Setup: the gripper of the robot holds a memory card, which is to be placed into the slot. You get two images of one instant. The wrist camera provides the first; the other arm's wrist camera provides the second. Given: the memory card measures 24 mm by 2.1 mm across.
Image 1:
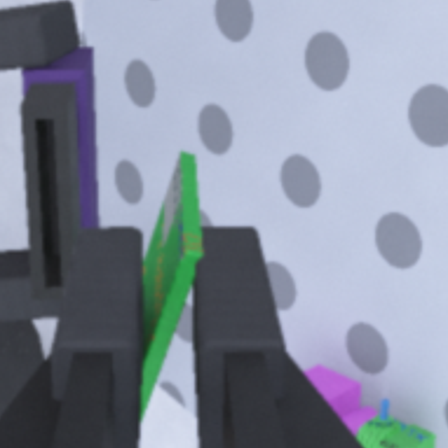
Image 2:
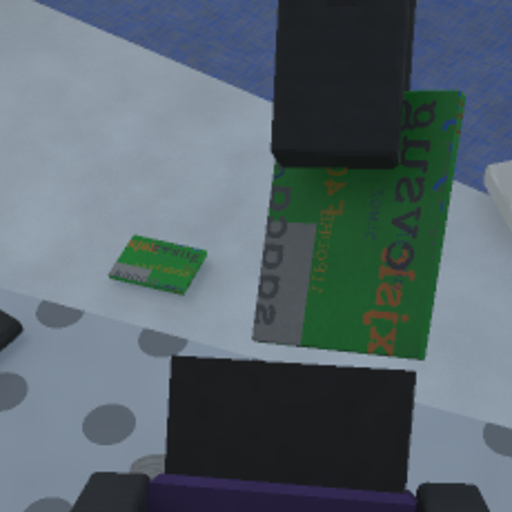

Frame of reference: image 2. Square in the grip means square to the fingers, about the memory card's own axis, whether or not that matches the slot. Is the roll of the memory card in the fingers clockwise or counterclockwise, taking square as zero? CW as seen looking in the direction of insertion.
Clockwise
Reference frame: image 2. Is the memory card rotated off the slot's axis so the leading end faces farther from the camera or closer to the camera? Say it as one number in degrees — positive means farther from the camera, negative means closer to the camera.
1
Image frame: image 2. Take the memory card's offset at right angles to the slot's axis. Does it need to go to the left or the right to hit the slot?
left
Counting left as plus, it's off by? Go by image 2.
-4.9 mm
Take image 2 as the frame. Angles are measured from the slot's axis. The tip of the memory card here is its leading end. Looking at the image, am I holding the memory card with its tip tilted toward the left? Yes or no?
Yes
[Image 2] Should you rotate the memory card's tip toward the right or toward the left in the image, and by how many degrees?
Toward the right, 4°
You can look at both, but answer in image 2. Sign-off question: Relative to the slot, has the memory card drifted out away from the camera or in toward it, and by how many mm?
Out away from the camera, 14.9 mm
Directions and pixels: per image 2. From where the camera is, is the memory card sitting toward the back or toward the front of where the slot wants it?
back
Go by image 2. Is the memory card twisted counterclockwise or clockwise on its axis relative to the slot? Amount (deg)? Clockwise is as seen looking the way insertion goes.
Clockwise, 18 degrees
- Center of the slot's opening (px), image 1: [49, 206]
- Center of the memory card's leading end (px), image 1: [160, 232]
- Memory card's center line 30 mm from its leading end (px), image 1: [159, 338]
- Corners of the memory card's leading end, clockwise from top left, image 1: [180, 149], [195, 154], [142, 308], [128, 304]
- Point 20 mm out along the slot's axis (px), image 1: [33, 258]
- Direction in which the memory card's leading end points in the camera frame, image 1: [0.01, -0.48, 0.88]
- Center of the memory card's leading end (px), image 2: [335, 350]
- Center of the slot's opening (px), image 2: [294, 364]
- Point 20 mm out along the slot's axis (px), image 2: [307, 186]
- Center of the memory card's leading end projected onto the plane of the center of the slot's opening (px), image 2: [333, 371]
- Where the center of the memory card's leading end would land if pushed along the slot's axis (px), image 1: [160, 225]
